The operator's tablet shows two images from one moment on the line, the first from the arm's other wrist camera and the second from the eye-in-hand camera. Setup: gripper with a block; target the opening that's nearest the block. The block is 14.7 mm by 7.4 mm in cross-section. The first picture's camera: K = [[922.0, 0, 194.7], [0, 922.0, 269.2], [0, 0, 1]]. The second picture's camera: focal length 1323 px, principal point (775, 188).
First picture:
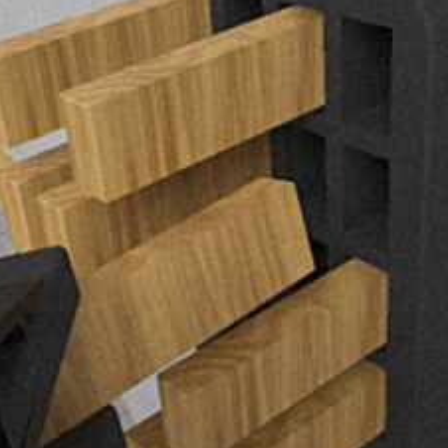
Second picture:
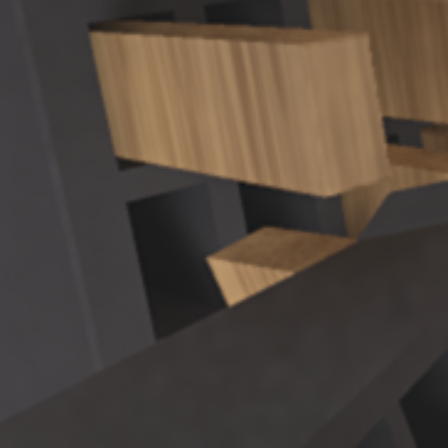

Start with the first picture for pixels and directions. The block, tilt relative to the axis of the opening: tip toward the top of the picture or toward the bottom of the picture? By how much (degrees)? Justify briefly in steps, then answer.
Tip at (289, 222)
30 mm back along its center line: (135, 315)
If it were straight, that would be at (133, 305)
The difference has a component of 10.2 px toward the bottom of the picture
At about 7.22 px/mm, that's 10.2 / 7.22 = 1.4 mm
Its tail end leans asin(1.4 / 30) = 3° that way, so its tip points toward the top of the picture
So: 3 degrees up
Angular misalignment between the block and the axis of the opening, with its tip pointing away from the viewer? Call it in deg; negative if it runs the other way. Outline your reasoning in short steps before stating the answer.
Tip at (289, 222)
30 mm back along its center line: (135, 315)
If it were straight, that would be at (133, 305)
The difference has a component of 3.0 px away from the viewer
At about 3.07 px/mm, that's 3.0 / 3.07 = 1.0 mm
Its tail end leans asin(1.0 / 30) = 2° that way, so its tip points toward the viewer
So: -2
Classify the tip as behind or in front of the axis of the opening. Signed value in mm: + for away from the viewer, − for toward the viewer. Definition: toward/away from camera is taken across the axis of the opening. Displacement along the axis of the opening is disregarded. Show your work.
The first picture: tip at (289, 222), opening at (365, 199)
The second picture: tip at (260, 298), opening at (181, 260)
Let g be the gap along the axis, d the offset away from the first picture's camera, and s the offset downward in the first picture
s ≈ -2.5 mm
In the first picture it looks 11.7 mm out along the axis: 0.76 g + 0.65 d + 0.01 s = 11.7
In the second picture it looks 1.7 mm across the axis (down is positive): -0.95 d - 0.32 s = 1.7
Solving: g = 16.2 mm, d = -0.9 mm
So: -0.9
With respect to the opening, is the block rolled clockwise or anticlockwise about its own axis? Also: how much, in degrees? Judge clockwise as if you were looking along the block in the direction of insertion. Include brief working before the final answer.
Across its tip, its midline runs from (278, 178) to (299, 263)
Matched to the opening, that would run from (285, 180) to (293, 261)
So it's rolled about 12° anticlockwise
So: 12 degrees anticlockwise
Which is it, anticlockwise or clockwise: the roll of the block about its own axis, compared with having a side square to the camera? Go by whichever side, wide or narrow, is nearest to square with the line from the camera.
clockwise
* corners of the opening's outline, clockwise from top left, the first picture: (342, 142), (390, 160), (388, 254), (343, 234)
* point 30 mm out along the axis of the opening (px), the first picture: (227, 274)
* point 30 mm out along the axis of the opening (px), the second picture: (314, 299)
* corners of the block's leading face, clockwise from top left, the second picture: (205, 257), (263, 226), (312, 337), (258, 370)
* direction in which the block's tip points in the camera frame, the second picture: [-0.75, -0.05, 0.66]
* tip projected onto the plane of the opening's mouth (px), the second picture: (192, 278)
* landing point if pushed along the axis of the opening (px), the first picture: (361, 184)
